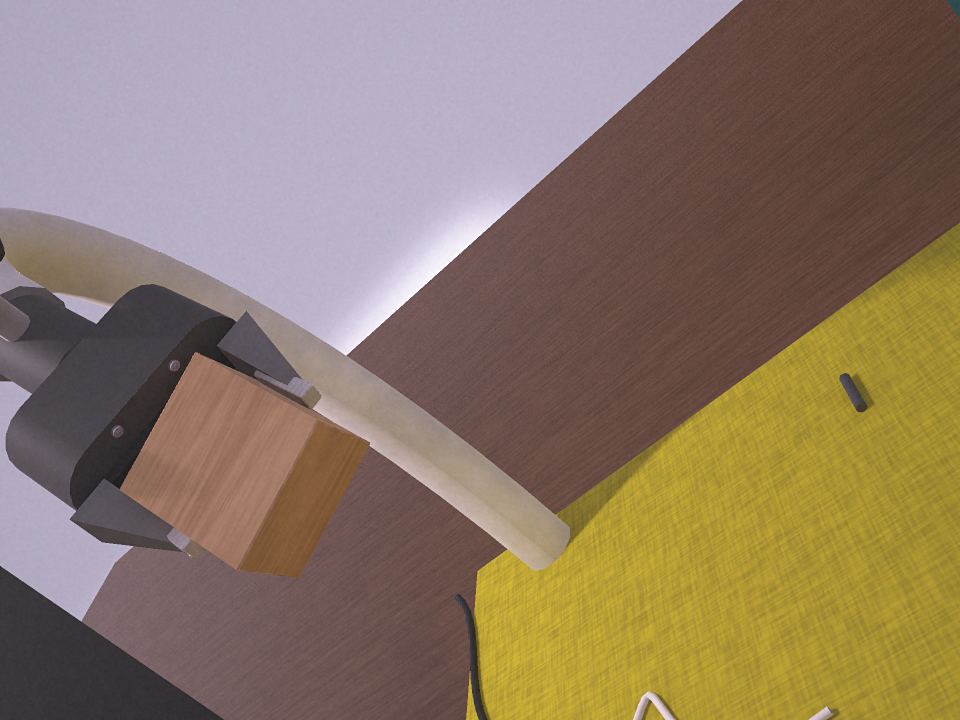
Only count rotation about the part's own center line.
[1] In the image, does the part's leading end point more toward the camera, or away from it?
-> toward

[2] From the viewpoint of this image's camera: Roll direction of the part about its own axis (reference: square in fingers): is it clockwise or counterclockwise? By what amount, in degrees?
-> counterclockwise, 17°
